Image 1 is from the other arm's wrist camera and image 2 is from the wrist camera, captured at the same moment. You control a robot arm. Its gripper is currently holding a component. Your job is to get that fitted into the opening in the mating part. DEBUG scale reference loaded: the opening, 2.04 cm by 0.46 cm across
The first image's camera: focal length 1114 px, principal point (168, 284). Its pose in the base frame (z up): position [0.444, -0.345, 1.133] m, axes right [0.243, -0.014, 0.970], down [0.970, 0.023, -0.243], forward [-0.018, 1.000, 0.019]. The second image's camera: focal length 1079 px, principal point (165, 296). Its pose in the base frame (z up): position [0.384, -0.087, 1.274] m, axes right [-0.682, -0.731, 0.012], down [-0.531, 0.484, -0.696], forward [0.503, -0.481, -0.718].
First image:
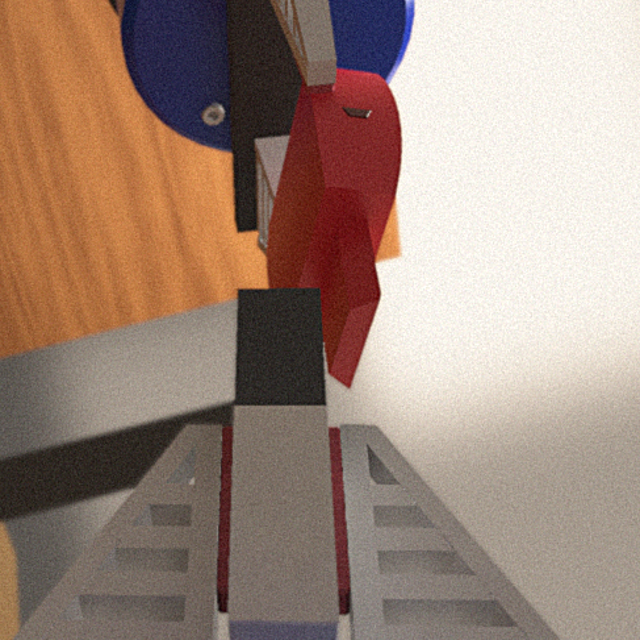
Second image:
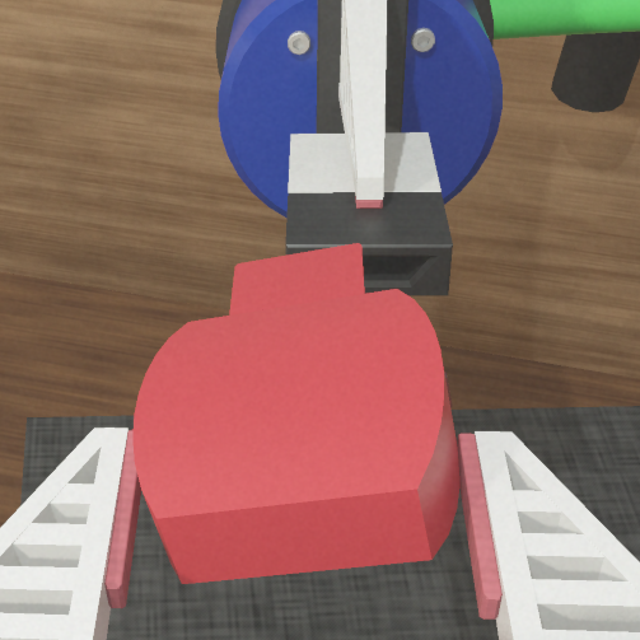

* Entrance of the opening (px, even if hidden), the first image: (279, 366)
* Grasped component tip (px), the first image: (352, 344)
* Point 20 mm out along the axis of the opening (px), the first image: (278, 268)
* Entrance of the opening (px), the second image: (367, 271)
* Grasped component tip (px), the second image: (300, 263)
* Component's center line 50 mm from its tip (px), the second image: (294, 501)
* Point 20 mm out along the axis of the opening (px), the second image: (372, 337)
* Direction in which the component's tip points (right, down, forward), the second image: [0.12, -0.57, 0.81]
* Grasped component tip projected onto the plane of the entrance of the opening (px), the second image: (301, 215)
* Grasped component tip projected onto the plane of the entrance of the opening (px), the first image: (359, 425)

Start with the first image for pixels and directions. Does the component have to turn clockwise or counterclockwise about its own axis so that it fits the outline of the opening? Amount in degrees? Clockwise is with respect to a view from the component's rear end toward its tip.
Clockwise, 12°

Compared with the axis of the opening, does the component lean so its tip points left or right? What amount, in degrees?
Right, 3°

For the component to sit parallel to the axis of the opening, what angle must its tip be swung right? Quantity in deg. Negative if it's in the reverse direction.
-3

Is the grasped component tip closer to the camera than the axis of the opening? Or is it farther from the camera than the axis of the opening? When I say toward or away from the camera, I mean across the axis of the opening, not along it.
Farther

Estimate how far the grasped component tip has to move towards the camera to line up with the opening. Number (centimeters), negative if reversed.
+1.2

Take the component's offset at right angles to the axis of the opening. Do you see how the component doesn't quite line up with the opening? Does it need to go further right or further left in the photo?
It needs to go further left.
